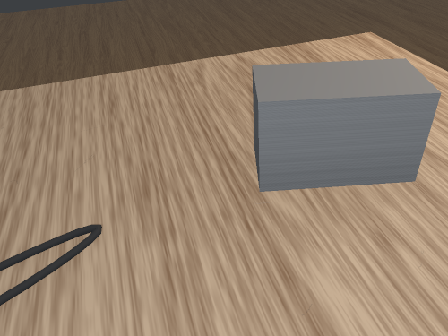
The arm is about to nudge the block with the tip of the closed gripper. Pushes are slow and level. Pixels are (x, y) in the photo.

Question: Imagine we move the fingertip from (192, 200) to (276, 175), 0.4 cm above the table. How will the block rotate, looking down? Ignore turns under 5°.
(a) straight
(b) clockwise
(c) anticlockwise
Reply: a
